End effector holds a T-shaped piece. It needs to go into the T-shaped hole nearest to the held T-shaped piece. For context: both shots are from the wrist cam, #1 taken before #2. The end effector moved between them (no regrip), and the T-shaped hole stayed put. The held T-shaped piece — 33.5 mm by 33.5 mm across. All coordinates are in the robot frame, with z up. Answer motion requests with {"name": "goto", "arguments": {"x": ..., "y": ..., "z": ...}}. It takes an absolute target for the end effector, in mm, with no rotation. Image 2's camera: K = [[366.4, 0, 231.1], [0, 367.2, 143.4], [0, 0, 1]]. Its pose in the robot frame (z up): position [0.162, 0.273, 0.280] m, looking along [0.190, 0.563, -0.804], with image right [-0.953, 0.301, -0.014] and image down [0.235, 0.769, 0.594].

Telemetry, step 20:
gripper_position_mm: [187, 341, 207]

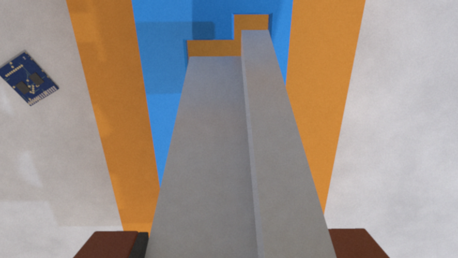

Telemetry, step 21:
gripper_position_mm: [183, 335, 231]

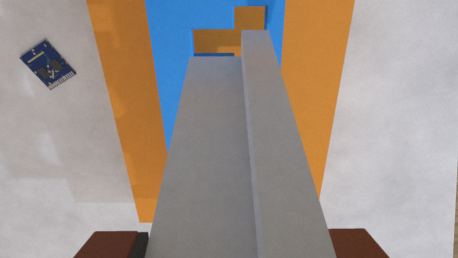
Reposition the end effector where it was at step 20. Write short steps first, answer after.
Now at [183, 335, 231]
Move by [4, 6, -24]
x: 183 + 4 = 187
y: 335 + 6 = 341
z: 231 - 24 = 207
=> {"name": "goto", "arguments": {"x": 187, "y": 341, "z": 207}}
